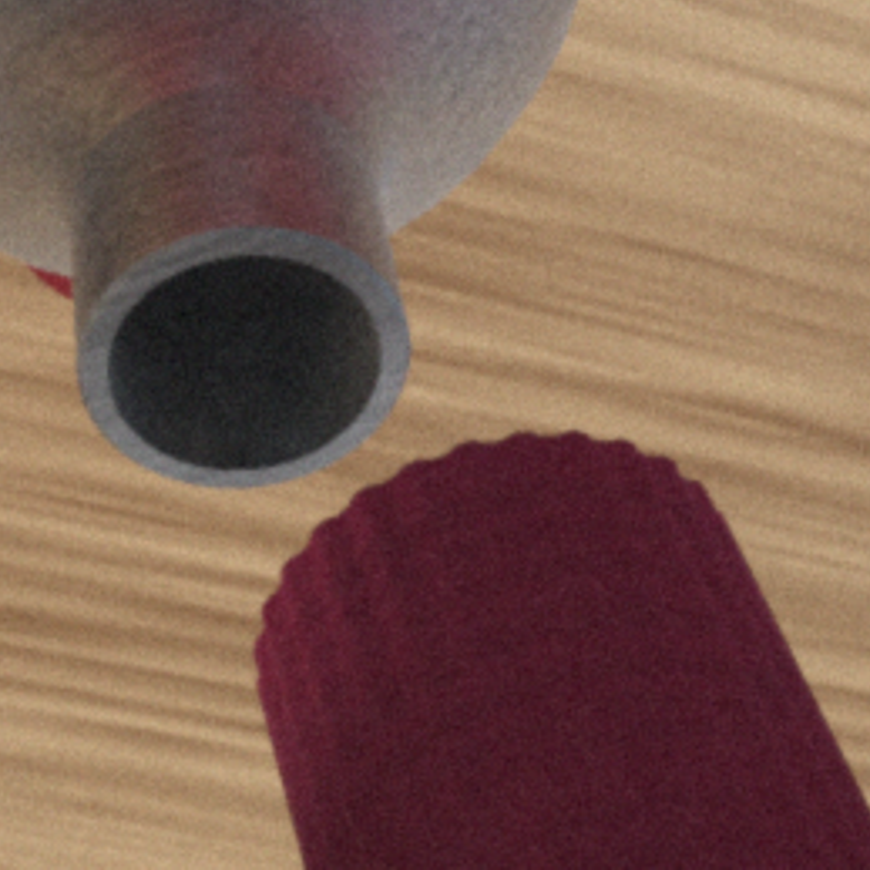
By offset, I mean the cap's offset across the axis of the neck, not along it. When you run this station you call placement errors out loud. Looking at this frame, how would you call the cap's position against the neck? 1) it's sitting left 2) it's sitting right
2
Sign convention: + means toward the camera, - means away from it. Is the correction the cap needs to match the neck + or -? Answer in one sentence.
The correction is +.
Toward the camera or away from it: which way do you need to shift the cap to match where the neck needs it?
Toward
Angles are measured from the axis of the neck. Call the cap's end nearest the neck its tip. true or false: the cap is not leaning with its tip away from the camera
true
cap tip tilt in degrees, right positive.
-6
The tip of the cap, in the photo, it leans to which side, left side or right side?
left
